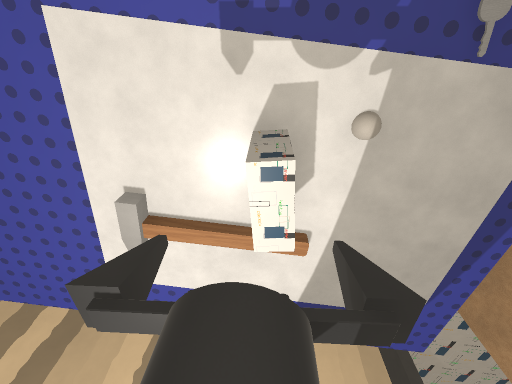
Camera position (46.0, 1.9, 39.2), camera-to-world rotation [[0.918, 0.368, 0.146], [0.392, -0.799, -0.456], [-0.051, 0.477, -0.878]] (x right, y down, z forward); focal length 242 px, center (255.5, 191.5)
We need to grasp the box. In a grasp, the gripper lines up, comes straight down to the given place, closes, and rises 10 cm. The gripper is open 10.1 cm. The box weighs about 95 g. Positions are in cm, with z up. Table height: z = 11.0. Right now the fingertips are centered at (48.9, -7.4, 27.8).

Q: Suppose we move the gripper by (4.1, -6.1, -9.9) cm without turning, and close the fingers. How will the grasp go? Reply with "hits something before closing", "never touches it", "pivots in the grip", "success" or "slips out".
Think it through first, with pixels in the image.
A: Open fingertips: (223, 233) and (314, 236)
Their height above the table: 6.9 cm
Way in: clear.
The fingers overlap it by 3.0 cm from their tips.
Width at the pads: 3.9 cm
Once gripped, the pads press on it head-on.
Weight: about 95 g
Center of mass: (272, 186), 4.8 cm horizontally from the middle of where it's gripped
The pads can hold that.
Answer: success
